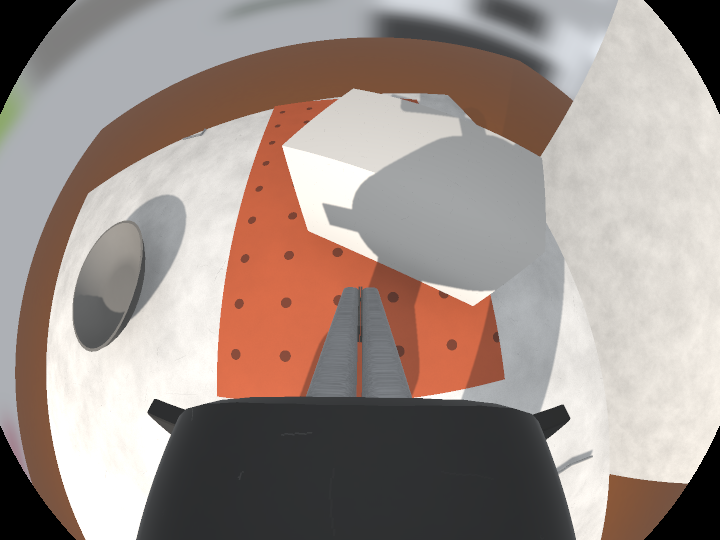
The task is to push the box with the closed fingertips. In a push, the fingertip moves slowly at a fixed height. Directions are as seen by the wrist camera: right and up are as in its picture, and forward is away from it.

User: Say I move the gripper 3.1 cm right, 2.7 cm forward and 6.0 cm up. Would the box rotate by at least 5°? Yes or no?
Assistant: No

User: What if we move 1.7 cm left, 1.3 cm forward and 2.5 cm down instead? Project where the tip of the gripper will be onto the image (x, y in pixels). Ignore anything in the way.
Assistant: (327, 339)

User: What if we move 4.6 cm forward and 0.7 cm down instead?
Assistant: (360, 298)
